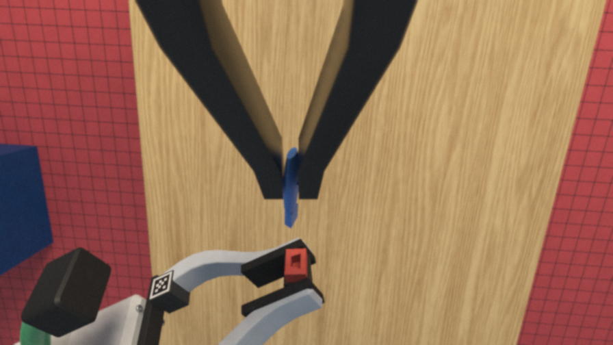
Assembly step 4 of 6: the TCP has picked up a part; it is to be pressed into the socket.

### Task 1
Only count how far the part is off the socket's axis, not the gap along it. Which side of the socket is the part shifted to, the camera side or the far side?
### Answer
The far side, 4 mm.

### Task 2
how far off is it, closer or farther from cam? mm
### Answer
farther, 4 mm

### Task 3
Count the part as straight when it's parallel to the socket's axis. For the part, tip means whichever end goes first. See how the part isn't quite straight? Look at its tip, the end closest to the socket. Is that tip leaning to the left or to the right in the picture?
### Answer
Left

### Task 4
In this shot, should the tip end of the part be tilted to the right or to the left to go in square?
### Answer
It should be tilted to the right.

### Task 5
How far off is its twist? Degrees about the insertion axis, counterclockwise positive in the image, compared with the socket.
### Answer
-20

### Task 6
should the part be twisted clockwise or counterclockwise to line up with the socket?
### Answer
counterclockwise
